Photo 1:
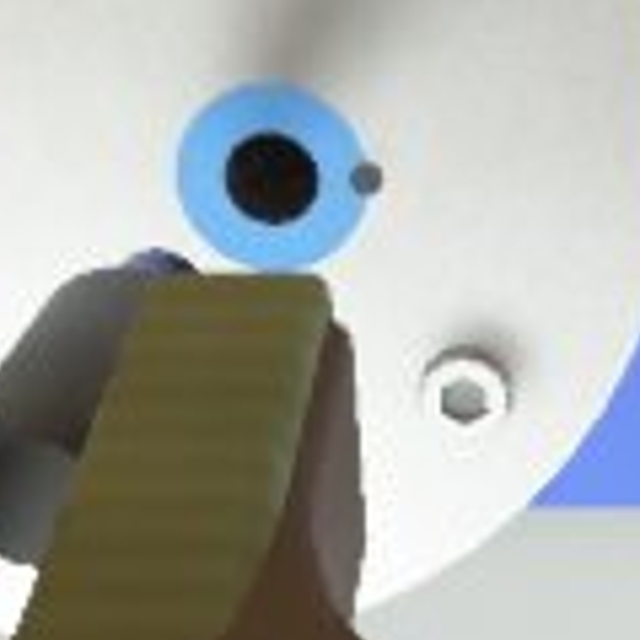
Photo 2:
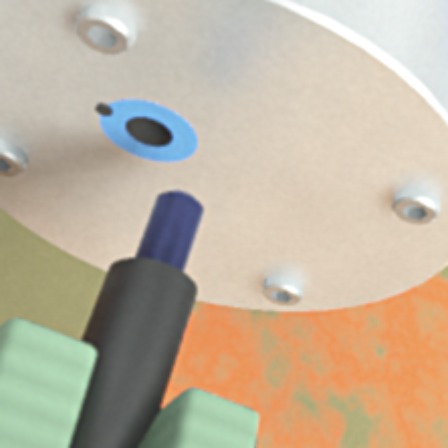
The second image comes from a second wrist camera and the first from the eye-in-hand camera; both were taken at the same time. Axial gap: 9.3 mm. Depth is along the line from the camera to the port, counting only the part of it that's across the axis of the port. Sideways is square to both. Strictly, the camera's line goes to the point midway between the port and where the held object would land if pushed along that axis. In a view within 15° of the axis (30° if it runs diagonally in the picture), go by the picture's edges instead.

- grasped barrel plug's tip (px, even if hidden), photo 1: [161, 290]
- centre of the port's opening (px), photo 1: [271, 178]
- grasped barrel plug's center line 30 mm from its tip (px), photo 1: [41, 489]
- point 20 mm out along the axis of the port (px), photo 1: [216, 279]
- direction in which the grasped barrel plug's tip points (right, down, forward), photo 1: [0.00, -0.37, 0.93]
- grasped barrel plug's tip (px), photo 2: [182, 199]
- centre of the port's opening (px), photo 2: [149, 131]
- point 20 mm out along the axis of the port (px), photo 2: [94, 272]
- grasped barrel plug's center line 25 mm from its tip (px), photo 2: [111, 401]
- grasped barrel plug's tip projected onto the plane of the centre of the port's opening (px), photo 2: [203, 137]
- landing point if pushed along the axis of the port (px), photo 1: [189, 243]

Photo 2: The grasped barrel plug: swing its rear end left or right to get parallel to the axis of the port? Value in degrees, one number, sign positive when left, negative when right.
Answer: 0

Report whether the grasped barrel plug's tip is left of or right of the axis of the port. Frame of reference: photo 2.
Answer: right

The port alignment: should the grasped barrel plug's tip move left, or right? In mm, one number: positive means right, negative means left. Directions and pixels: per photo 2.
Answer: -6.1

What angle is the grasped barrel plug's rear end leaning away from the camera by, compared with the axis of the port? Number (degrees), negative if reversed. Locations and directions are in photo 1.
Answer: 0

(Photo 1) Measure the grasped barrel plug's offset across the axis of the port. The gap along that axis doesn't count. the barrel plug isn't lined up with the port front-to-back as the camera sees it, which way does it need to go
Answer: forward, toward the camera
